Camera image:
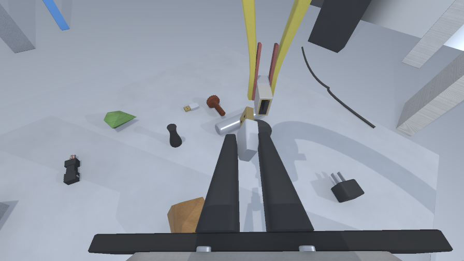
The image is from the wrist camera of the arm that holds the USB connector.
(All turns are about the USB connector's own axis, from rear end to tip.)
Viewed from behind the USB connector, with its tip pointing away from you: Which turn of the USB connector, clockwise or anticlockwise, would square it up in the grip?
Anticlockwise
